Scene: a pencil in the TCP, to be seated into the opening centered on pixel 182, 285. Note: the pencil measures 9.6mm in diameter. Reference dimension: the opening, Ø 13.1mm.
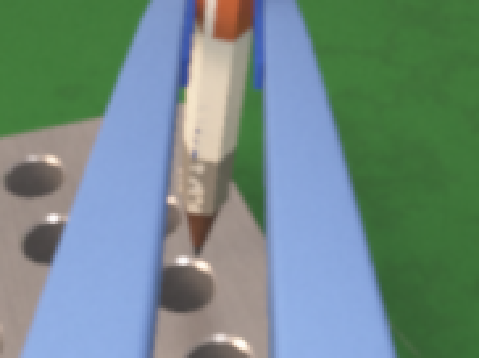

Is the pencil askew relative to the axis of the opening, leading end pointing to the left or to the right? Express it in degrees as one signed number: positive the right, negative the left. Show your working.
Leading end at x=196, y=255
50 mm back along its center line: x=214, y=101
If it were straight, that would be at x=201, y=55
The difference has a component of 12.4 px to the right
At about 5.64 px/mm, that's 12.4 / 5.64 = 2.2 mm
Its back end leans asin(2.2 / 50) = 3° that way, so its leading end points to the left
=> -3

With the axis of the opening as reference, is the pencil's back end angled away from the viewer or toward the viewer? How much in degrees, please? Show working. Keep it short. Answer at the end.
If it were straight, the pencil would be seen about 45° from end-on
It's seen about 31° from end-on
Its back end leans 45 - 31 = 14° toward the viewer, so its leading end points away from the viewer
=> 14 deg toward

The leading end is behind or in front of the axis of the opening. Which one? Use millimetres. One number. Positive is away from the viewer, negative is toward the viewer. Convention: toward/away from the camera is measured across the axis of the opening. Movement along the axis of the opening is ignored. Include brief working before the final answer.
Leading end at x=196, y=255, opening at x=182, y=285
Gap along the axis ≈ 1.2 mm
Pushed straight in, it lands at x=196, y=259
Its miss has a component of 25.3 px away from the viewer
Scale that way ≈ 3.65 px/mm
Offset = 25.3 / 3.65 = 6.9 mm
=> +6.9

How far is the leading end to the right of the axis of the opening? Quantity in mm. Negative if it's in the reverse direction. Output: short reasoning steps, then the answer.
Leading end at x=196, y=255, opening at x=182, y=285
Gap along the axis ≈ 1.2 mm
Pushed straight in, it lands at x=196, y=259
Its miss has a component of 13.6 px to the right
Scale that way ≈ 4.9 px/mm
Offset = 13.6 / 4.9 = 2.8 mm
=> +2.8
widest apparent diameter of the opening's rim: 65 px
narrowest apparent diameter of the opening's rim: 49 px
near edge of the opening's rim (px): x=181, y=310
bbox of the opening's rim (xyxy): [150, 261, 215, 310]
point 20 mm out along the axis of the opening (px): x=183, y=210
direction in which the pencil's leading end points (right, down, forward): [-0.13, 0.72, 0.68]
